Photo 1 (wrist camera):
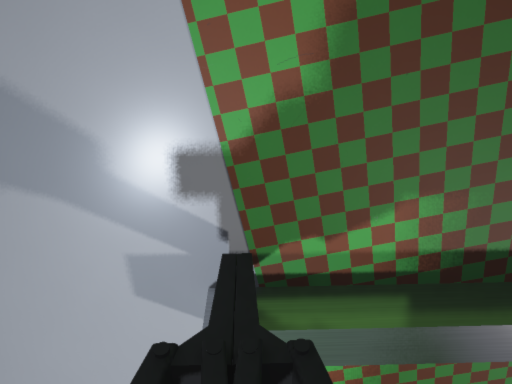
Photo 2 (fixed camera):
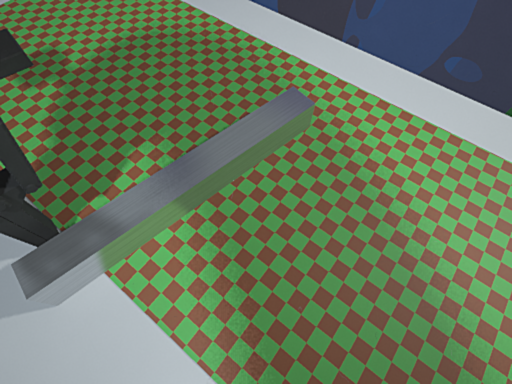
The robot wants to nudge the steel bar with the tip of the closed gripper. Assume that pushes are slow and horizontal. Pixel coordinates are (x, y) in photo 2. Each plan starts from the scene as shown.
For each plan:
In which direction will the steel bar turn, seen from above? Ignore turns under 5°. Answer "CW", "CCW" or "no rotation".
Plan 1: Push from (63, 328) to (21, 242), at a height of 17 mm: CW
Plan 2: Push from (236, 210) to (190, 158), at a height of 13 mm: CCW
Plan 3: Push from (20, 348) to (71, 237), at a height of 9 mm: CW
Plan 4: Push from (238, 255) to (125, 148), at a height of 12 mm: CW
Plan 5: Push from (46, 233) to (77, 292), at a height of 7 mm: CCW
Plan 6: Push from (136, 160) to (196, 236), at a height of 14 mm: CCW
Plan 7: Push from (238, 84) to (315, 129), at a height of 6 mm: CW
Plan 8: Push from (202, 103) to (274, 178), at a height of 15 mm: CW
